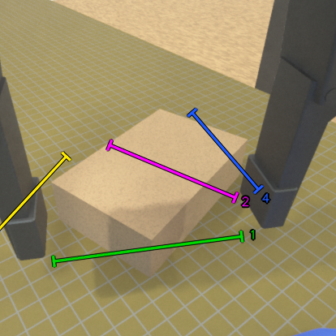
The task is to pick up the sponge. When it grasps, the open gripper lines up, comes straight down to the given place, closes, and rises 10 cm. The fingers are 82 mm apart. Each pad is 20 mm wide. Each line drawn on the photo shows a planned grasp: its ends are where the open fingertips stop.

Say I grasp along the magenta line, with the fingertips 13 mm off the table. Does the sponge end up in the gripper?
Yes
